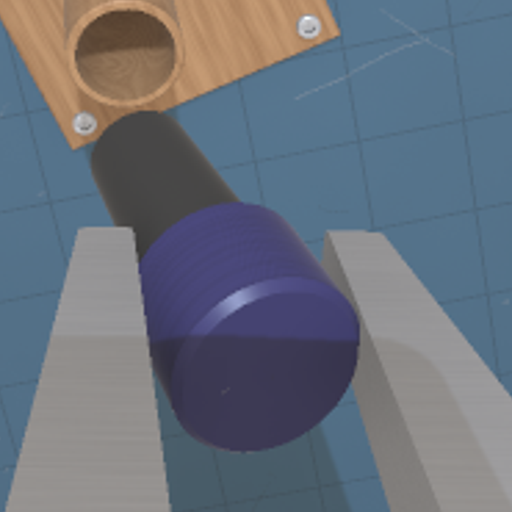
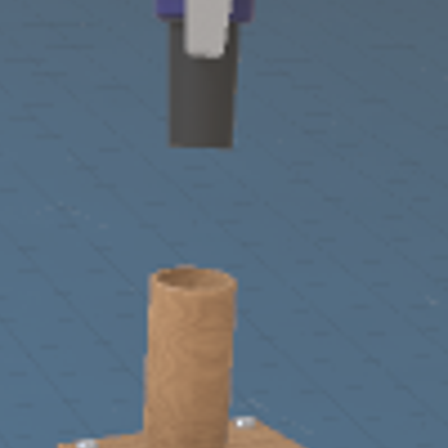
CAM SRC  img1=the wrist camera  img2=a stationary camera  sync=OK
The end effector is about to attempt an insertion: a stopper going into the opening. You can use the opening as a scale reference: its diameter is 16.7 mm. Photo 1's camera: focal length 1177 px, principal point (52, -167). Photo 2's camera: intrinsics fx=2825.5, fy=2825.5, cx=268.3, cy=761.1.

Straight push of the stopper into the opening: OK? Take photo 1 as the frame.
Not yet. Tilt the stopper's back end 14.3° to the left and 2.4° nearer to the camera, pivoting on its tip. Then push it straight in.
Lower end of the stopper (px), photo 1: (139, 156)
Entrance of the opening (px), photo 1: (125, 55)
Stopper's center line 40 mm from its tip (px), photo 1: (260, 354)
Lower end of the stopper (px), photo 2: (200, 147)
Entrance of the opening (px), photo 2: (193, 279)
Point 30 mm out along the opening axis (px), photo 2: (200, 148)
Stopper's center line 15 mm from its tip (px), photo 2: (202, 78)
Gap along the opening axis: 30 mm
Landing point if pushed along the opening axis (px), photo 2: (193, 279)
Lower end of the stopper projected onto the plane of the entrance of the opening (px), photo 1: (125, 55)
